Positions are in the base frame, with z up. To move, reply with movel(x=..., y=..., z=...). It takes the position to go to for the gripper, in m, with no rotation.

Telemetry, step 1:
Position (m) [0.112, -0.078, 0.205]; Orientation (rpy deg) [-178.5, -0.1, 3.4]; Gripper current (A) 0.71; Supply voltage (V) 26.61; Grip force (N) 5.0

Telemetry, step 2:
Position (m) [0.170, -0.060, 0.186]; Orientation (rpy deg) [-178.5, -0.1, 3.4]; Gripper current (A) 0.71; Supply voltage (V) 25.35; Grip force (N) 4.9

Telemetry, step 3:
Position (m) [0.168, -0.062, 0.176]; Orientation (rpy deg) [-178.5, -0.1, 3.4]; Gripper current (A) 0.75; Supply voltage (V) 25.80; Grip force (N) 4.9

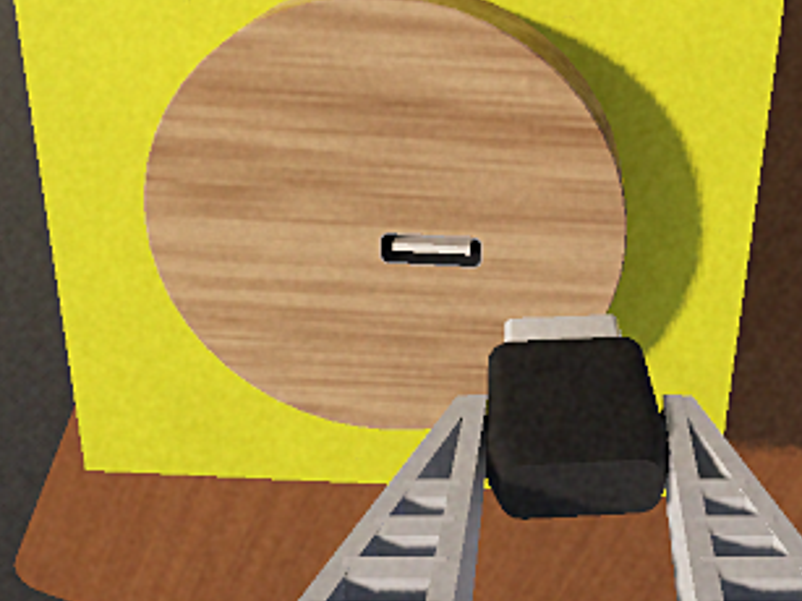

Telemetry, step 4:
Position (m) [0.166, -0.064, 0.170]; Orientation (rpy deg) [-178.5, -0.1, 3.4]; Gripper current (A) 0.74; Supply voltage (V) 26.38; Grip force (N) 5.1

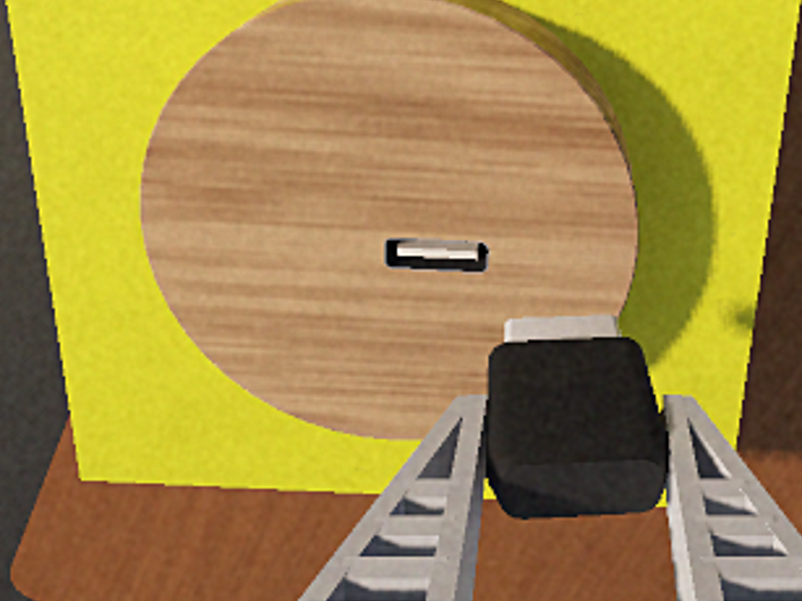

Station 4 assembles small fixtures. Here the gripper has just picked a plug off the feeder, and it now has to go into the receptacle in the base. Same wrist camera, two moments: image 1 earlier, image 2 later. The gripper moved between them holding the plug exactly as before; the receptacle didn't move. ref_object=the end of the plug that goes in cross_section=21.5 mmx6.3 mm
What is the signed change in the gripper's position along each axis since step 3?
[-0.002, -0.002, -0.006]
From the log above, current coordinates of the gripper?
[0.166, -0.064, 0.170]
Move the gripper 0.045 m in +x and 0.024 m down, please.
movel(x=0.211, y=-0.064, z=0.146)
